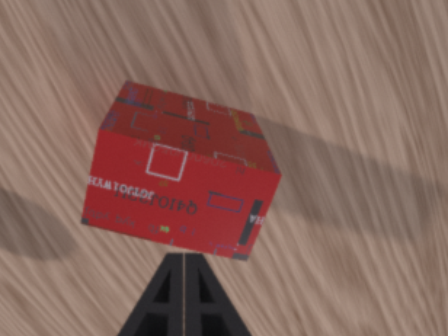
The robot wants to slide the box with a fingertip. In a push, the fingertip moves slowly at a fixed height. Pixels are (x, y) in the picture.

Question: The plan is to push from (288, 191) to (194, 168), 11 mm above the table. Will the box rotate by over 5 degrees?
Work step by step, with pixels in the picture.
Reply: In the picture, it goes mostly left.
The center of mass is at (179, 161). Projected to the push's height, it's at (180, 138).
The push's line passes below the center of mass.
Pushing left, below the center of mass, turns it clockwise.
Answer: Yes.
